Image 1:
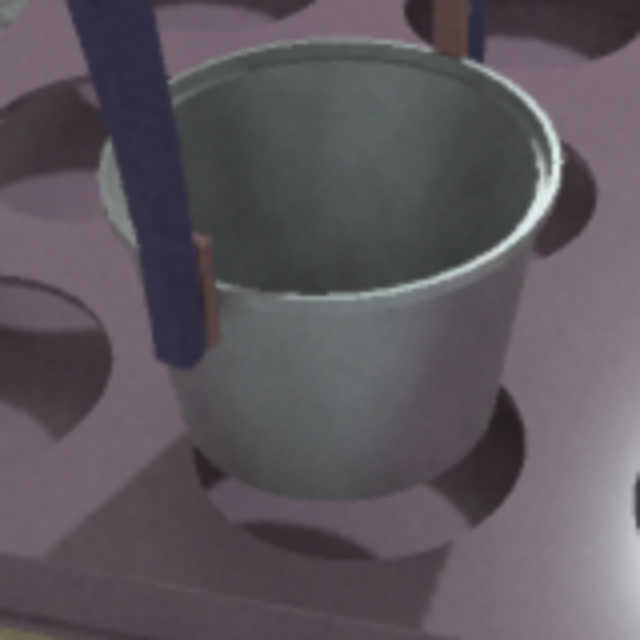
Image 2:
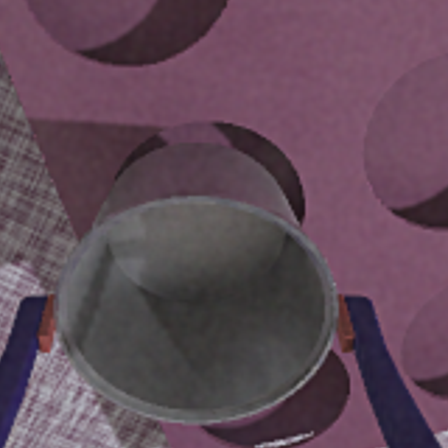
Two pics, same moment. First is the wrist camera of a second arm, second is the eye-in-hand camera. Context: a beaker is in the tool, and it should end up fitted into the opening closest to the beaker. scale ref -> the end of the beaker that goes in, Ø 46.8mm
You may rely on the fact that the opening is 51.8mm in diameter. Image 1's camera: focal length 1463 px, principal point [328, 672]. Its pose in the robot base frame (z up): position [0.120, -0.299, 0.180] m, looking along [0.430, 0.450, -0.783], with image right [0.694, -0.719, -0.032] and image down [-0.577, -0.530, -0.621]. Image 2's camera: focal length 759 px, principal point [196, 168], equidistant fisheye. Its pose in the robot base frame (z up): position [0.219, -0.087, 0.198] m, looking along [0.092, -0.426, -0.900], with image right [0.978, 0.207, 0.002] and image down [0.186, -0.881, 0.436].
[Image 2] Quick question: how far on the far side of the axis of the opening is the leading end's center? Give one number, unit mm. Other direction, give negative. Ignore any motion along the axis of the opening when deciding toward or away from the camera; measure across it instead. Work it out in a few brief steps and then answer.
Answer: Image 2: leading end at [195, 228], opening at [207, 212]
Image 1: leading end at [337, 390], opening at [359, 438]
Let g be the gap along the axis, d the offset away from image 2's camera, and s the offset to the right in image 2
s ≈ -2.9 mm
In image 2 it looks 3.8 mm out along the axis: 0.49 g + 0.87 d + 0.01 s = 3.8
In image 1 it looks 7.1 mm out along the axis: 0.74 g - 0.35 d + 0.58 s = 7.1
Solving: g = 11.0 mm, d = -1.8 mm
Answer: -1.8
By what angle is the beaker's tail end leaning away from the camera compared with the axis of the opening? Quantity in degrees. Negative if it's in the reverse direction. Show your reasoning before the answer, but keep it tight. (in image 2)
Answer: If it were straight, the beaker would be seen about 30° from end-on
It's seen about 30° from end-on
Its tail end leans 30 - 30 = 0°
Answer: 0
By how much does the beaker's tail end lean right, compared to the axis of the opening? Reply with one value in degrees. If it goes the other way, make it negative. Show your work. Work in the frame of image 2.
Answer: Leading end at [195, 228]
30 mm back along its center line: [195, 298]
If it were straight, that would be at [196, 298]
The difference has a component of 0.2 px left
At about 4.66 px/mm, that's 0.2 / 4.66 = 0.0 mm
Its tail end leans asin(0.0 / 30) = 0° that way
Answer: 0
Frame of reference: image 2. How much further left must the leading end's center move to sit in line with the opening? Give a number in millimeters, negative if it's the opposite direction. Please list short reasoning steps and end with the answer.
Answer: Leading end at [195, 228], opening at [207, 212]
Gap along the axis ≈ 11.1 mm
Pushed straight in, it lands at [195, 206]
Its miss has a component of 11.2 px left
Scale that way ≈ 3.82 px/mm
Offset = 11.2 / 3.82 = 2.9 mm
Answer: -2.9
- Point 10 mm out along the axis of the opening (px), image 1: [358, 388]
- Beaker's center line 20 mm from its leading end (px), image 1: [333, 278]
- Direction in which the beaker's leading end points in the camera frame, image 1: [0.03, 0.62, 0.78]
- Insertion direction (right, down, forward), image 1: [0.03, 0.62, 0.78]
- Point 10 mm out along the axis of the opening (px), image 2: [207, 231]
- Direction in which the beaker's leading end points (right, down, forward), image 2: [0.00, -0.43, 0.90]
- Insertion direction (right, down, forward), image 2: [0.00, -0.44, 0.90]
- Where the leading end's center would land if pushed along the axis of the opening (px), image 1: [339, 445]
